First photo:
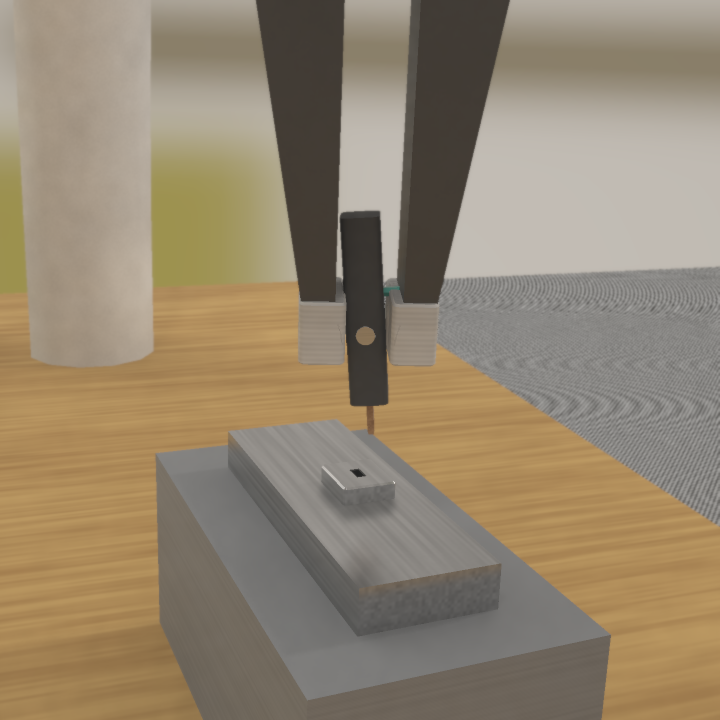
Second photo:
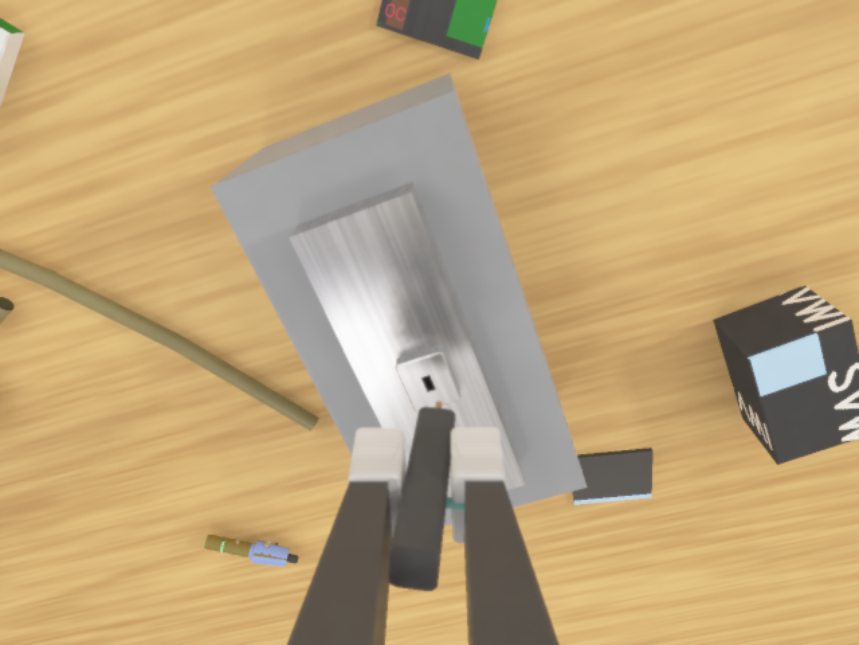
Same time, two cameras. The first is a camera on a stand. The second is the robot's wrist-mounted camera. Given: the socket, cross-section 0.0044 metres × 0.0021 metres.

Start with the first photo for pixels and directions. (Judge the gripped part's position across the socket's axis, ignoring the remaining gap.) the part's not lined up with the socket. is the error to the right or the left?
to the right

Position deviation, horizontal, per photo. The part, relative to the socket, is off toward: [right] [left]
Right

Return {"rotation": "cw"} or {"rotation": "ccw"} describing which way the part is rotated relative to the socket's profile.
{"rotation": "cw"}

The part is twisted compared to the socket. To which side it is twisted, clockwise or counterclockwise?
Clockwise

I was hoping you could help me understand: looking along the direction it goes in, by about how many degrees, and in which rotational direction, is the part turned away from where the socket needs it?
24° clockwise

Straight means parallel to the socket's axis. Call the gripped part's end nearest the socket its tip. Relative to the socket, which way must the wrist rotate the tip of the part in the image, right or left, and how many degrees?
Left, 5 degrees
